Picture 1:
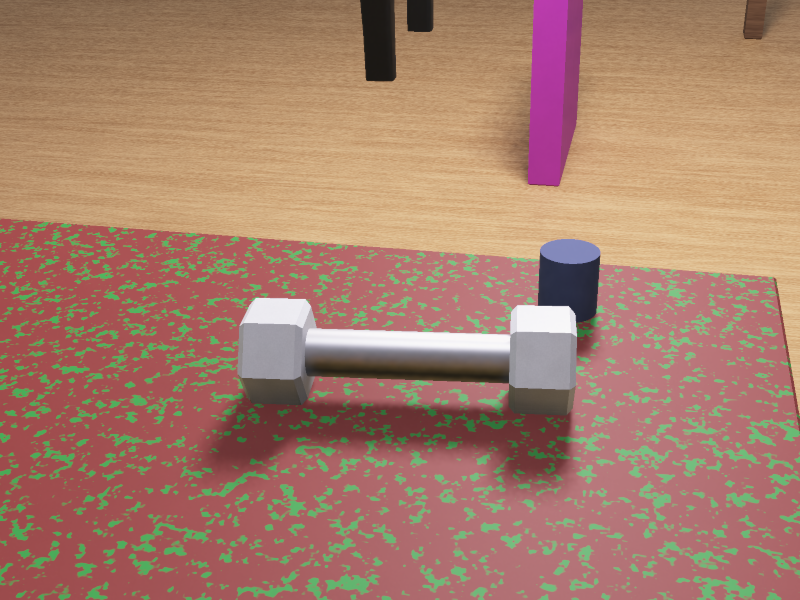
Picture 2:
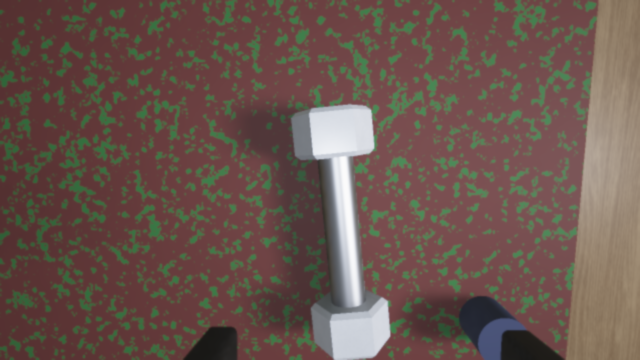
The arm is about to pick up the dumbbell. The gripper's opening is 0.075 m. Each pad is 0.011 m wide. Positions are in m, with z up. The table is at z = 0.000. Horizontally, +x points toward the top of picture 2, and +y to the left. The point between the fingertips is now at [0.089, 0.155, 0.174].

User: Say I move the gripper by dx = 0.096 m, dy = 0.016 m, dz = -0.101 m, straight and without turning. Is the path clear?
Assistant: Yes.

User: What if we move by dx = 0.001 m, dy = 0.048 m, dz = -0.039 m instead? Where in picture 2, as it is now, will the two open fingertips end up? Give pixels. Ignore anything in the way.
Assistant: [139, 288] and [330, 289]

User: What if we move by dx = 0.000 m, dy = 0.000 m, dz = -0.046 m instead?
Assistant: [264, 286] and [449, 288]
